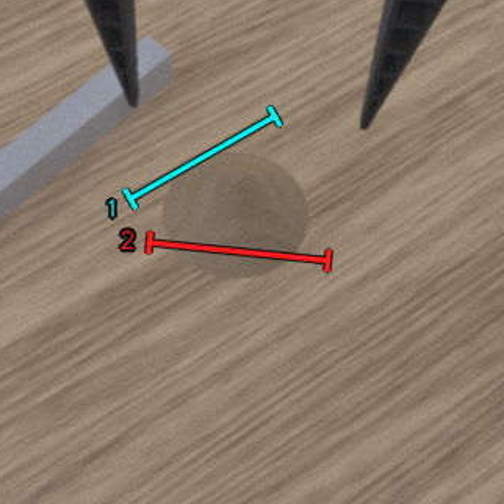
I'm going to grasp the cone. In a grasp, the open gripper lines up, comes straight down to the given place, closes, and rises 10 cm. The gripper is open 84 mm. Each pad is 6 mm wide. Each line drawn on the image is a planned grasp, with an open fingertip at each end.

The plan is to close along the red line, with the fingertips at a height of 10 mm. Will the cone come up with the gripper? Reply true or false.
false
